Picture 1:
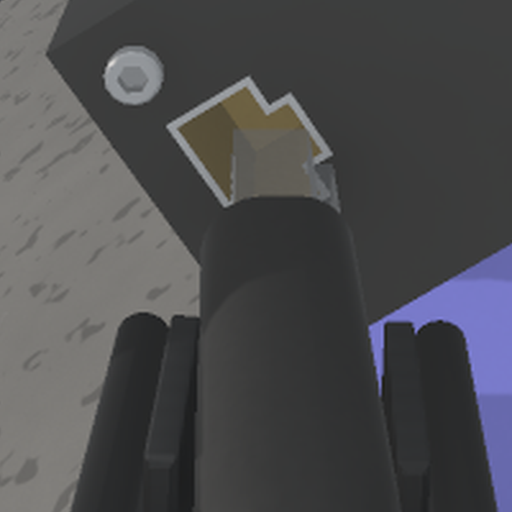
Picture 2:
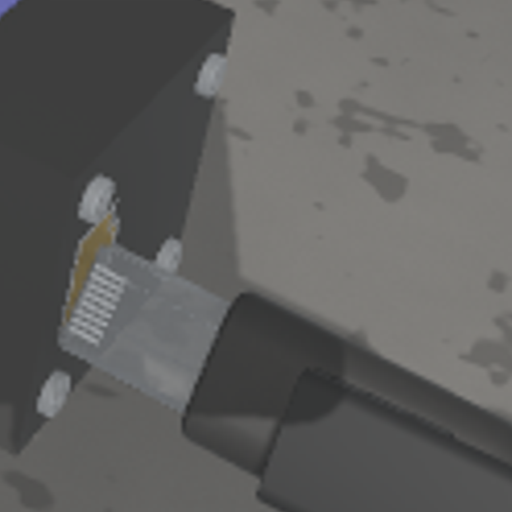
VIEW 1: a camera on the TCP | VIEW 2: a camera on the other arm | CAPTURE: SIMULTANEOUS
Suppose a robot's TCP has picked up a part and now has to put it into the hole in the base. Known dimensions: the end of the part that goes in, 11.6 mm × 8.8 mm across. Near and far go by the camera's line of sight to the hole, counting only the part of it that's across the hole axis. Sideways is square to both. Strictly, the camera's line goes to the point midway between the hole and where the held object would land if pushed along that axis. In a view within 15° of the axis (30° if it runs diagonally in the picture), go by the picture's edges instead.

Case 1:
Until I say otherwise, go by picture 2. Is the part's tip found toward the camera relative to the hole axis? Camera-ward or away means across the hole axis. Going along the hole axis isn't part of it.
no
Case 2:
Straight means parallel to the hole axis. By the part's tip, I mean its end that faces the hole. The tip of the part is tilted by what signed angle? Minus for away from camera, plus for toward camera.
+3°
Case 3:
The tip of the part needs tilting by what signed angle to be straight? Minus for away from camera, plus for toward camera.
-3°
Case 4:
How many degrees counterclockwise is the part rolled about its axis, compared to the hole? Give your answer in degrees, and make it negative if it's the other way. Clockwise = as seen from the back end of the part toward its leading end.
-34
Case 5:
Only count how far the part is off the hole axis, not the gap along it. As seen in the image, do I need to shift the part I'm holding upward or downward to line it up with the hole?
upward
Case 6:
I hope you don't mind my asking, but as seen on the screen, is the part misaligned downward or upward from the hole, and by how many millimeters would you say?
Downward, 2 mm
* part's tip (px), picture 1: [269, 189]
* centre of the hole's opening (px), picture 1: [249, 160]
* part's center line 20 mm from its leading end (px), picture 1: [278, 329]
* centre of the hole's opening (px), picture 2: [87, 270]
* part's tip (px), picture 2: [86, 293]
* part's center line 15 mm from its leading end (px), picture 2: [214, 361]
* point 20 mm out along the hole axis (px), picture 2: [258, 361]
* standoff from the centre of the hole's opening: 0 mm
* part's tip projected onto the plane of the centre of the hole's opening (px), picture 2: [82, 292]
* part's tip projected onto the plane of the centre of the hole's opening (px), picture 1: [269, 186]
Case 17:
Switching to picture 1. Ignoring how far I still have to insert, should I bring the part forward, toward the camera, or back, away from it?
I should bring it forward.
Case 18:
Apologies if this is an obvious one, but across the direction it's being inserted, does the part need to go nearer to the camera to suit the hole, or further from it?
nearer
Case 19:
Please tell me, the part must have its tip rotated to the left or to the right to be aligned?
To the right.
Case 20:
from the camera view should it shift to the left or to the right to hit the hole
to the left
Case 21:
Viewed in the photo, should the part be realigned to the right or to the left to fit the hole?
Left
